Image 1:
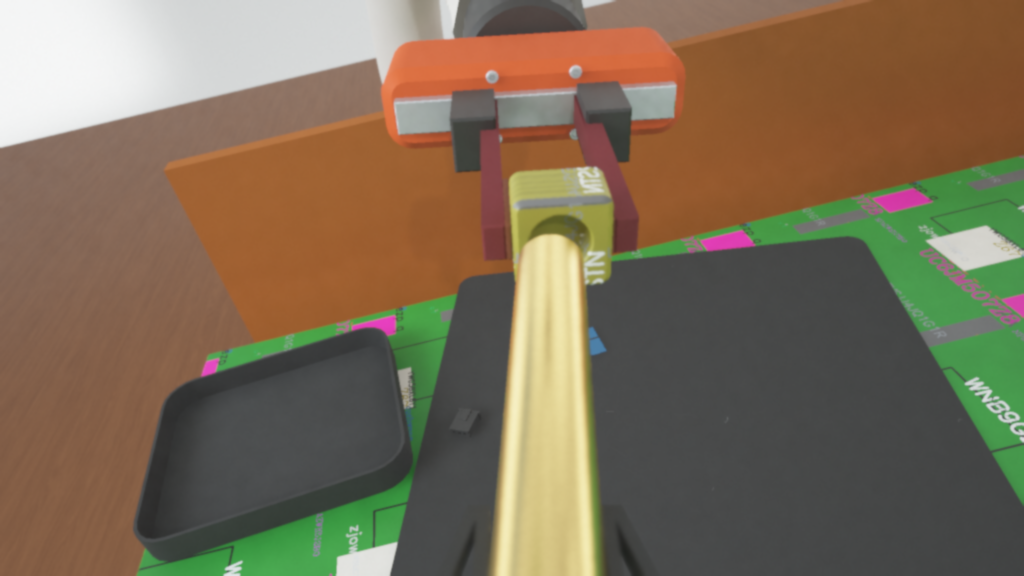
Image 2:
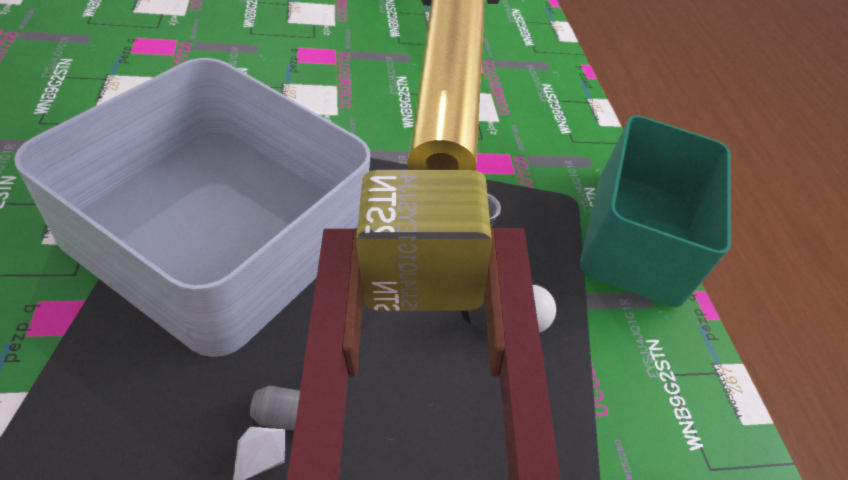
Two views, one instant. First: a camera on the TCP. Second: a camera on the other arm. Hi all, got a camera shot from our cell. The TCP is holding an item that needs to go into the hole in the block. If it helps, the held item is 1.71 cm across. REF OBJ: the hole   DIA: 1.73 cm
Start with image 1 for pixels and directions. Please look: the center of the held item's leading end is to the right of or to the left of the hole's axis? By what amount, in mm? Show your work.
Tip at (550, 264), hole at (560, 244)
Gap along the axis ≈ 12.6 mm
Pushed straight in, it lands at (546, 239)
Its miss has a component of 12.6 px to the left
Scale that way ≈ 3.67 px/mm
Offset = 12.6 / 3.67 = 3.4 mm
Final answer: 3.4 mm left
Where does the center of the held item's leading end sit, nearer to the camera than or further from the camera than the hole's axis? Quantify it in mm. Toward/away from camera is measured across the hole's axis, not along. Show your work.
Image 1: tip at (550, 264), hole at (560, 244)
Image 2: tip at (441, 165), hole at (427, 207)
Let g be the gap along the axis, d the offset away from image 1's camera, and s the offset to the right in image 1
s ≈ -3.4 mm
In image 1 it looks 4.6 mm out along the axis: 0.52 g + 0.86 d + 0.01 s = 4.6
In image 2 it looks 10.4 mm out along the axis: 0.74 g - 0.67 d + 0.1 s = 10.4
Solving: g = 12.5 mm, d = -2.2 mm
Final answer: 2.2 mm nearer
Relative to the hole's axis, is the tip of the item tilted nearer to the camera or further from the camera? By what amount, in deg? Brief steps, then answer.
If it were straight, the item would be seen about 33° from end-on
It's seen about 30° from end-on
Its tail end leans 33 - 30 = 3° nearer to the camera, so its tip points further from the camera
Final answer: 3 degrees further
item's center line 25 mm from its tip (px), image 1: (550, 319)
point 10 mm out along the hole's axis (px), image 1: (564, 263)
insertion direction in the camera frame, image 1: [-0.04, -0.57, 0.82]
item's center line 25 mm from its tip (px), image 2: (448, 99)
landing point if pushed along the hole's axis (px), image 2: (442, 202)
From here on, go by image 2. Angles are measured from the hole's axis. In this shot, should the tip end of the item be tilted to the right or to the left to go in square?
It should be tilted to the right.
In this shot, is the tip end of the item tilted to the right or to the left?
It's tilted to the left.
